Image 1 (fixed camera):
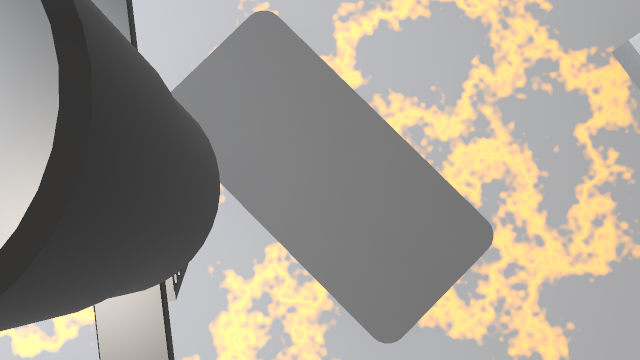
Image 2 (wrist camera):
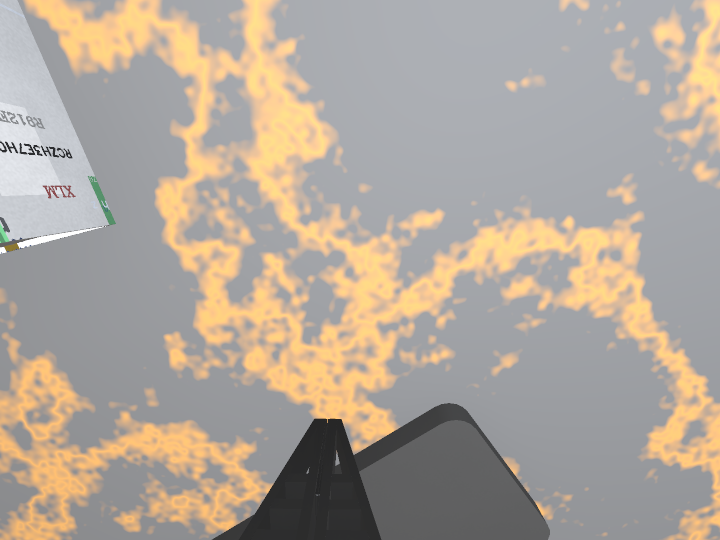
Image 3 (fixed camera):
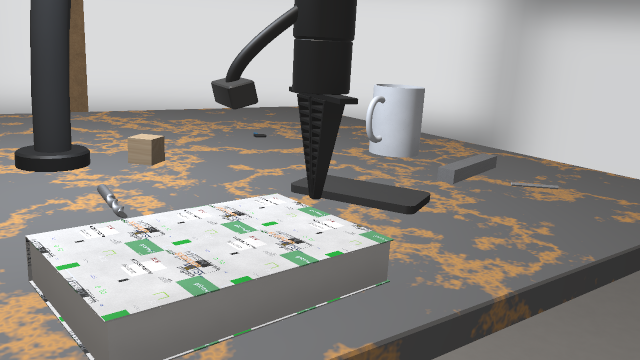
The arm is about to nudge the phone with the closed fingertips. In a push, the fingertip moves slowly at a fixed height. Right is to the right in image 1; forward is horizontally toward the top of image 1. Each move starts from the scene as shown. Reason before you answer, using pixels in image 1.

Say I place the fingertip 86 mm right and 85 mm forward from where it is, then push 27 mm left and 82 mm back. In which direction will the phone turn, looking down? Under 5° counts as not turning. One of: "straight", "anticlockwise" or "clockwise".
Center of mass: (324, 173)
Path: (374, 34) to (319, 205)
Looking along the push, its line passes 2 mm left of the center of mass.
That leaves almost no lever to turn it.
Answer: straight

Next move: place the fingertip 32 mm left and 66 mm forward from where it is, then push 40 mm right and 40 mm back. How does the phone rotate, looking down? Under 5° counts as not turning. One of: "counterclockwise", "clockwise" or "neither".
Center of mass: (324, 173)
Path: (126, 73) to (208, 156)
Looking along the push, its line passes 33 mm right of the center of mass.
Pushing on the right turns it counterclockwise.
Answer: counterclockwise

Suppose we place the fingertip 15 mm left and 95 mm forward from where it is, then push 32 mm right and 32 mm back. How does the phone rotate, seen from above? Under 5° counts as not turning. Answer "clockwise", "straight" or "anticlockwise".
Center of mass: (324, 173)
Path: (163, 15) to (229, 80)
The line of the push goes through the center of mass.
That leaves almost no lever to turn it.
Answer: straight

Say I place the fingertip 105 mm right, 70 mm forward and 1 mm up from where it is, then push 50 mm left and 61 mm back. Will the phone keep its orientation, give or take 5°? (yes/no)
Center of mass: (324, 173)
Path: (415, 63) to (309, 190)
The line of the push goes through the center of mass.
That leaves almost no lever to turn it.
Answer: yes

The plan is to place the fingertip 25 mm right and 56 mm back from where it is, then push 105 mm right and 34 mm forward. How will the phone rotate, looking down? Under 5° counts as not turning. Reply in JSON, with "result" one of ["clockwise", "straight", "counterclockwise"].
Center of mass: (324, 173)
Path: (243, 333) to (470, 258)
Looking along the push, its line passes 59 mm right of the center of mass.
Pushing on the right turns it counterclockwise.
Answer: {"result": "counterclockwise"}

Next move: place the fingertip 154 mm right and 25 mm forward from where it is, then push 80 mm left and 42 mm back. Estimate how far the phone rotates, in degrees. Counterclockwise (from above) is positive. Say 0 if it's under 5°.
Center of mass: (324, 173)
Path: (520, 157) to (350, 248)
Looking along the push, its line passes 37 mm left of the center of mass.
Pushing on the left turns it clockwise.
Answer: -33

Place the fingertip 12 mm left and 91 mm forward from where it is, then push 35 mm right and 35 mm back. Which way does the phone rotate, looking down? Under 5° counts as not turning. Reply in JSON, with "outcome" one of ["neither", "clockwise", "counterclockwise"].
Center of mass: (324, 173)
Path: (169, 22) to (242, 94)
Looking along the push, its line passes 1 mm right of the center of mass.
That leaves almost no lever to turn it.
Answer: {"outcome": "neither"}
